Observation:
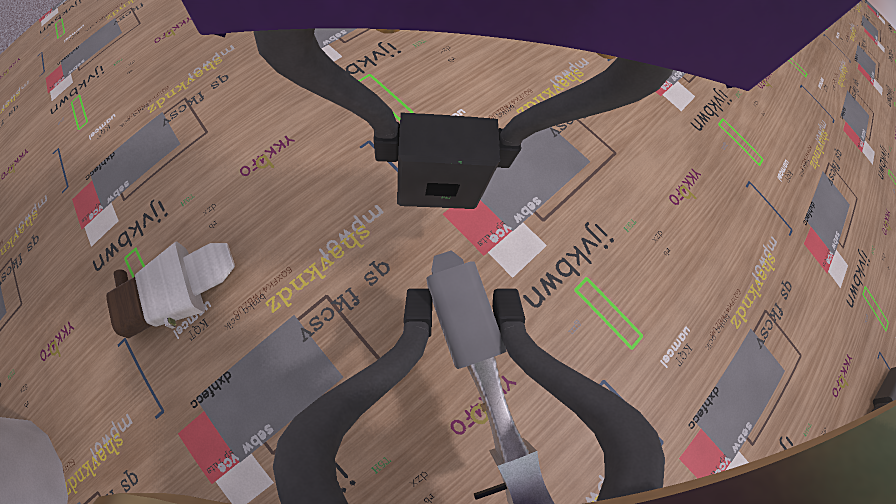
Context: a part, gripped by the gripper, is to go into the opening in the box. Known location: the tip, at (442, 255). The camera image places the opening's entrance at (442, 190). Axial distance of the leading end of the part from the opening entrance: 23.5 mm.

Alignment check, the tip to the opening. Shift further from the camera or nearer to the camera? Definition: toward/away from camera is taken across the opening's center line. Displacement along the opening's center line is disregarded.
Further

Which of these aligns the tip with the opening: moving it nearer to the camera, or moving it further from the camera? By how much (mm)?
3.9 mm further
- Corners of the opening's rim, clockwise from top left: (427, 182), (460, 184), (455, 196), (425, 195)

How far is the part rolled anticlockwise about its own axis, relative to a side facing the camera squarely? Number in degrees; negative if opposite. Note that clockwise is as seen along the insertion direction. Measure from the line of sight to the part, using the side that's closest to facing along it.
-5
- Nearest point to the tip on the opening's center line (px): (441, 258)
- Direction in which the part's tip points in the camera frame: [-0.32, -0.92, 0.23]

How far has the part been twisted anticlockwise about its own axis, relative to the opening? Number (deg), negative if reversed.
6
